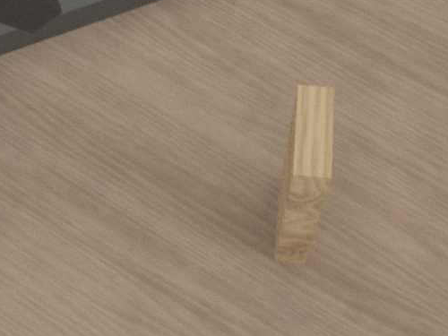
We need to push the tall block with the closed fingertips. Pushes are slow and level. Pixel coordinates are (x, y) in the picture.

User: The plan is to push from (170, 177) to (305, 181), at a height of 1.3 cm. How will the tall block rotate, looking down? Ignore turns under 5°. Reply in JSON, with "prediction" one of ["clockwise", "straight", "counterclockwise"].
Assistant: {"prediction": "clockwise"}

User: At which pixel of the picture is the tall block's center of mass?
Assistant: (301, 181)
